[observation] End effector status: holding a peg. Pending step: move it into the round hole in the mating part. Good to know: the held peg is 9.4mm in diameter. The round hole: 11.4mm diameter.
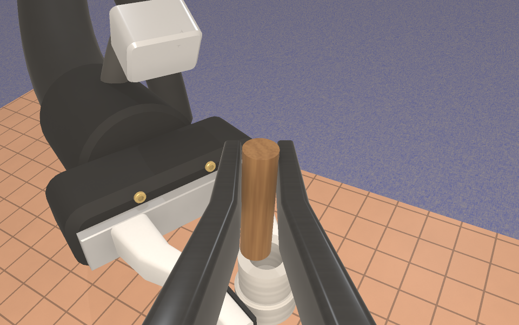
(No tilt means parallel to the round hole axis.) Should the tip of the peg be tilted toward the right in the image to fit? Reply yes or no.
yes

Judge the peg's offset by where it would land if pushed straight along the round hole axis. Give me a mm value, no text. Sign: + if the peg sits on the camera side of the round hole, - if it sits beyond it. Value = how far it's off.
3.9

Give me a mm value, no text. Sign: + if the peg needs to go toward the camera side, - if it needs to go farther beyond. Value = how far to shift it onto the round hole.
-3.9

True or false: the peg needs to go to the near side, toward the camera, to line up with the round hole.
False

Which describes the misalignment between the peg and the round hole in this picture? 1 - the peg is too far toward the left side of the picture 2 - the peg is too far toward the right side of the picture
1

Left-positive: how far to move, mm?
-3.4 mm

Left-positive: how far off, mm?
3.4 mm
